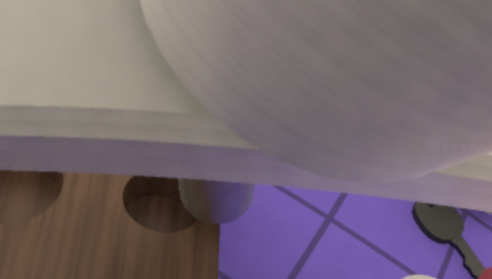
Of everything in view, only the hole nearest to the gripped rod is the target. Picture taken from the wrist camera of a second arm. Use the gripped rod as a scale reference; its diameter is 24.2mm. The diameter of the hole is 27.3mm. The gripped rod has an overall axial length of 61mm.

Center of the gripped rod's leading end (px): x=216, y=190
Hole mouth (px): x=163, y=199
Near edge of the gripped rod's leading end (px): x=210, y=223
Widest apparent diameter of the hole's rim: 82 px
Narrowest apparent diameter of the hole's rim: 63 px
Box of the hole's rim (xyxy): [122, 168, 203, 232]
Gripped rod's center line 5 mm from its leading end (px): x=216, y=183
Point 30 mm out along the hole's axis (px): x=175, y=136
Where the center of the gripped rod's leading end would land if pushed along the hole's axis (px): x=213, y=202
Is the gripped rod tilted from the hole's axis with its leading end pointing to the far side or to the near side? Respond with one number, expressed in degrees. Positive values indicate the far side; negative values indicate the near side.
12
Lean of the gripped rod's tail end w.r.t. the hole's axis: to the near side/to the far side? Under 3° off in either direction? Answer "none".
Near side
